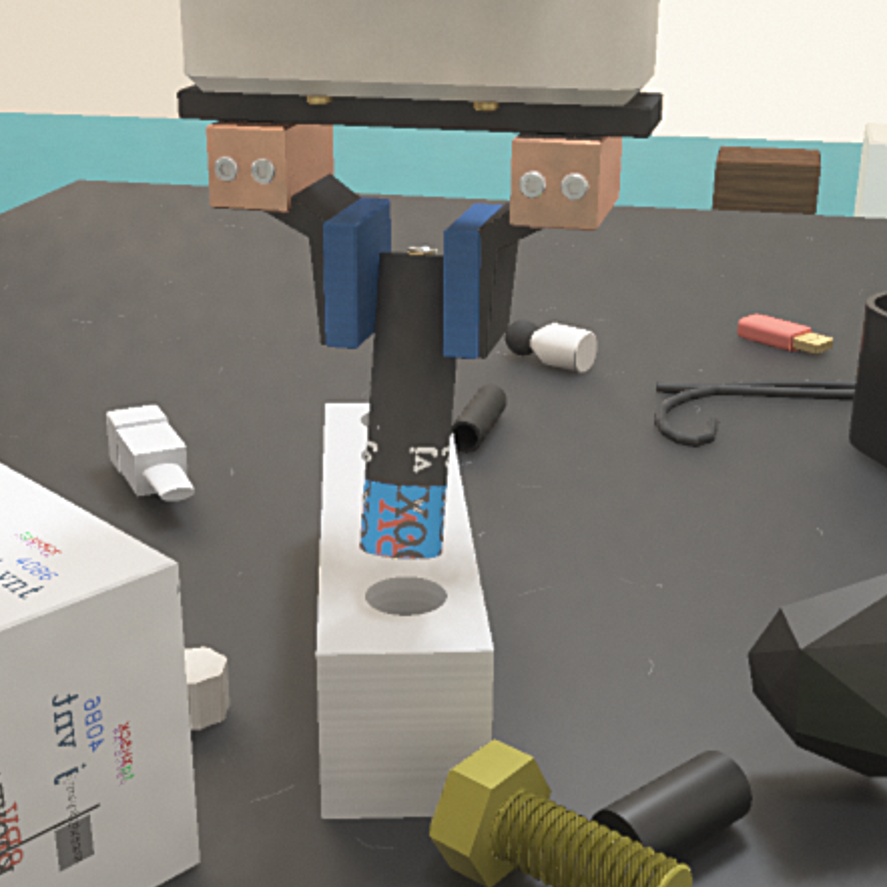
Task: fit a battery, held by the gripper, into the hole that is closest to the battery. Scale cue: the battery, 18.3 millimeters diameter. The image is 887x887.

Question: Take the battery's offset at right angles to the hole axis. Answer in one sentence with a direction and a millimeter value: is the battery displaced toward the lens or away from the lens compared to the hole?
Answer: It is displaced 6.2 mm toward the lens.

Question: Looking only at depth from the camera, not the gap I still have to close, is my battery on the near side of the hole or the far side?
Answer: It's on the near side.

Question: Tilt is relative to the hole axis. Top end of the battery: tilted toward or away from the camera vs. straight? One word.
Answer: away

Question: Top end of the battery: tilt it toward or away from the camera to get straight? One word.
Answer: toward

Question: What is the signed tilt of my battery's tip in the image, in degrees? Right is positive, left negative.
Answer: -4°

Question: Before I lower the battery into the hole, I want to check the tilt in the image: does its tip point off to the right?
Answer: No

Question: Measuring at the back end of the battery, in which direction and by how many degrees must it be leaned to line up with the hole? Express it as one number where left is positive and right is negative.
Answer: +4°

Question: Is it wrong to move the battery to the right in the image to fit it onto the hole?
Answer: No

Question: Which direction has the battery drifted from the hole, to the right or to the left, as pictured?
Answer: It has drifted to the left.
